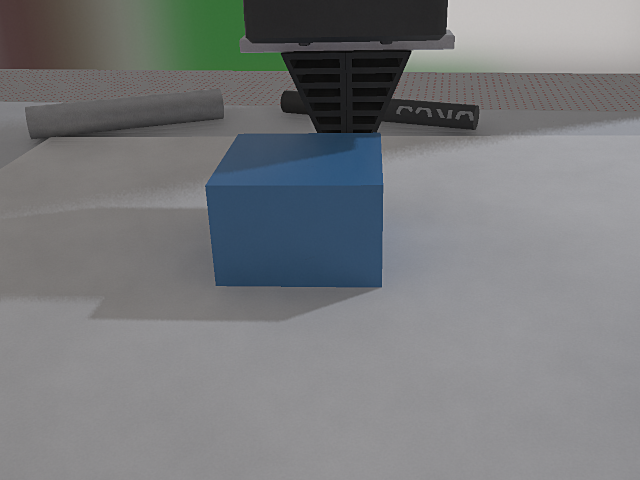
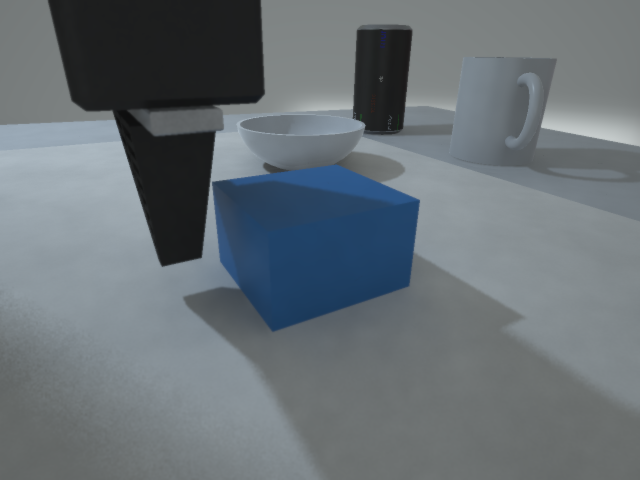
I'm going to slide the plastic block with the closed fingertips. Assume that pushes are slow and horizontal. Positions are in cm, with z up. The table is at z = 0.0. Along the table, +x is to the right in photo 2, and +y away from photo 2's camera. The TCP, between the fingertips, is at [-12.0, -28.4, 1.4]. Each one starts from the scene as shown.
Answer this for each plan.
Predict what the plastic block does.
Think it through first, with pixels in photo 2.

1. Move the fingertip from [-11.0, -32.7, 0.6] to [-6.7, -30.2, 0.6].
Center of mass: [310, 233]
Path: [170, 339] to [303, 299]
Looking along the push, its line passes 2.6 cm right of the center of mass.
Pushing on the right turns it counterclockwise.
Answer: It slides, and turns counterclockwise by about 10° (seen from above).

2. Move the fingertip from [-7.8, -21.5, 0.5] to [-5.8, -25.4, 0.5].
Center of mass: [310, 233]
Path: [289, 218] to [325, 249]
Looking along the push, its line passes 1.4 cm left of the center of mass.
Pushing on the left turns it clockwise.
Answer: It slides, and turns clockwise by about 10° (seen from above).
